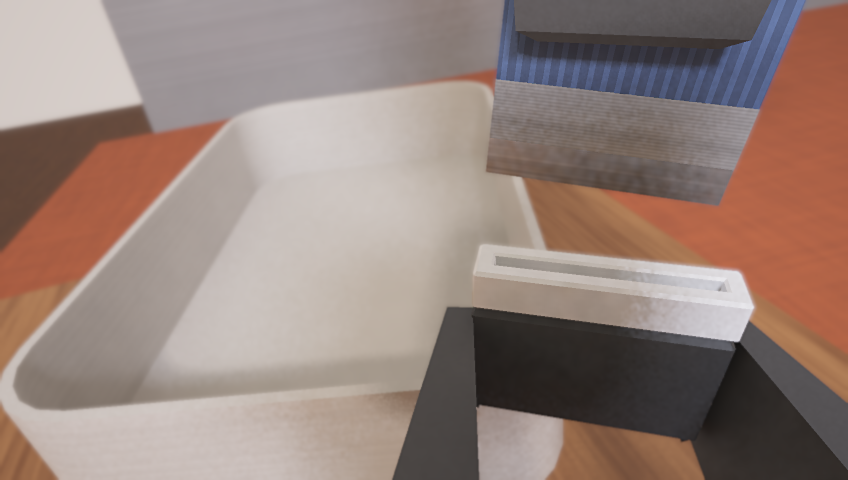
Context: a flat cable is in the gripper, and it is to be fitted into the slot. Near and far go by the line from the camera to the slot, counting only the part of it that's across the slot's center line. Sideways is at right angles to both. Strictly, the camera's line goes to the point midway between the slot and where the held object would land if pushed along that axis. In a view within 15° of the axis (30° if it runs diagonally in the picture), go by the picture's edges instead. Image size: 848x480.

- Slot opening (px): (606,271)
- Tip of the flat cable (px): (597,187)
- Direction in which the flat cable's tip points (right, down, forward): [-0.03, 0.79, 0.61]
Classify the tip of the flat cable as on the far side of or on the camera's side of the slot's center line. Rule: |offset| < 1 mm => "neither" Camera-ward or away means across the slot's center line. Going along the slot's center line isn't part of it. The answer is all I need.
neither
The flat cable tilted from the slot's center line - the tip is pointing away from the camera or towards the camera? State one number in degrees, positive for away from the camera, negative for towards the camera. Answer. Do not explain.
1
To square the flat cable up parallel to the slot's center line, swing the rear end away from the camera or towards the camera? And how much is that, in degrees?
1° away
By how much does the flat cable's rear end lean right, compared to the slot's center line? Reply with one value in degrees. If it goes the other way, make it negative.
4
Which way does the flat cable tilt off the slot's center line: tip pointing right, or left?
Left
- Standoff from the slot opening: 10 mm
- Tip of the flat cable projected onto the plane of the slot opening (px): (583,262)
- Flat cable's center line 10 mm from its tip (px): (622,93)
